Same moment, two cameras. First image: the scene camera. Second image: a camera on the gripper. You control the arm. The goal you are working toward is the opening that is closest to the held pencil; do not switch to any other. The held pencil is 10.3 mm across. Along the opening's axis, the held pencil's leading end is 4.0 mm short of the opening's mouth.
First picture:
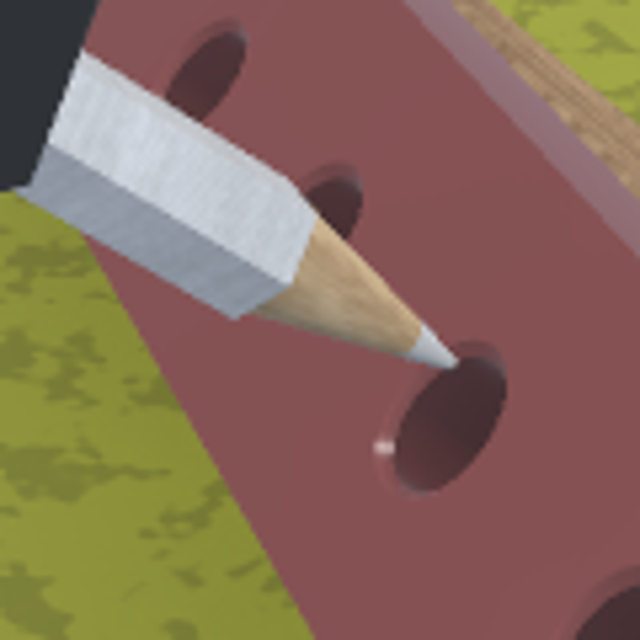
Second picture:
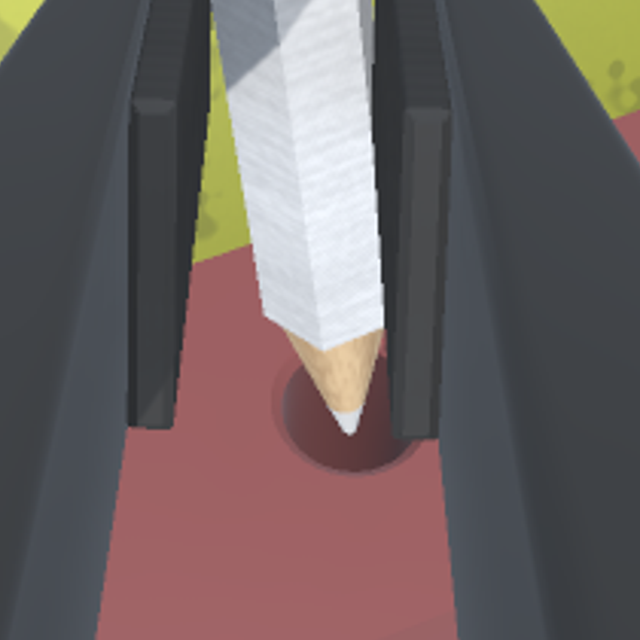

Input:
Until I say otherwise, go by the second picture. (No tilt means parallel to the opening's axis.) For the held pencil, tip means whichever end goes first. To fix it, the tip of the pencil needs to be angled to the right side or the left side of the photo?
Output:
It needs to be angled to the left side.

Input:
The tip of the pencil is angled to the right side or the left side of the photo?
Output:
It is angled to the right side.

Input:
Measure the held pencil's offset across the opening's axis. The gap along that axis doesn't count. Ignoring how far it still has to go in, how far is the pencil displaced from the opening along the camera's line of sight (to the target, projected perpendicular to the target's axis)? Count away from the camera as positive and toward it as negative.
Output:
-4.5 mm

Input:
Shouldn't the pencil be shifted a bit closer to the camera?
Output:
No
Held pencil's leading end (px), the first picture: (450, 363)
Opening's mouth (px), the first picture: (440, 418)
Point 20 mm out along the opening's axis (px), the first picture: (245, 279)
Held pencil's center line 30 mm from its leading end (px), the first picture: (141, 176)
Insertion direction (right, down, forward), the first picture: [0.66, 0.55, 0.52]
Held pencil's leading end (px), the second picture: (349, 427)
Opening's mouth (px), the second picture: (351, 402)
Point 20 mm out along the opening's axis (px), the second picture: (360, 260)
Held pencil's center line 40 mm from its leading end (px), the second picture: (306, 103)
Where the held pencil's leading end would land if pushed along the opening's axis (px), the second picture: (347, 454)
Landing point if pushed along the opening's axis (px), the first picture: (488, 390)

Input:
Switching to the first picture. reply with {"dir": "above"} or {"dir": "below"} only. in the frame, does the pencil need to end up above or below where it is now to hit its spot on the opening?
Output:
{"dir": "below"}

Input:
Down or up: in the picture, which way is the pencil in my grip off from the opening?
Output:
up
